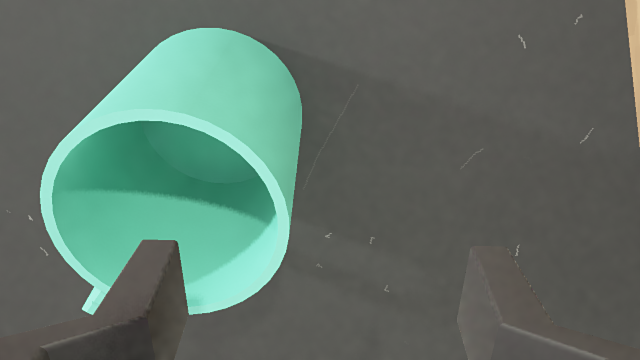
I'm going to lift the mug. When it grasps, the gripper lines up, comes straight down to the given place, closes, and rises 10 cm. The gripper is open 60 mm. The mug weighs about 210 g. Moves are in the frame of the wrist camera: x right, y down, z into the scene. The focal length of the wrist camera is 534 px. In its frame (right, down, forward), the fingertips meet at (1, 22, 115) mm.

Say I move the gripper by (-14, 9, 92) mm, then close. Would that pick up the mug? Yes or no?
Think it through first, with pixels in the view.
Open fingertips: (208, 259) and (364, 262)
Their height above the table: 62 mm
Way in: a finger hits the mug at (190, 314).
Answer: No
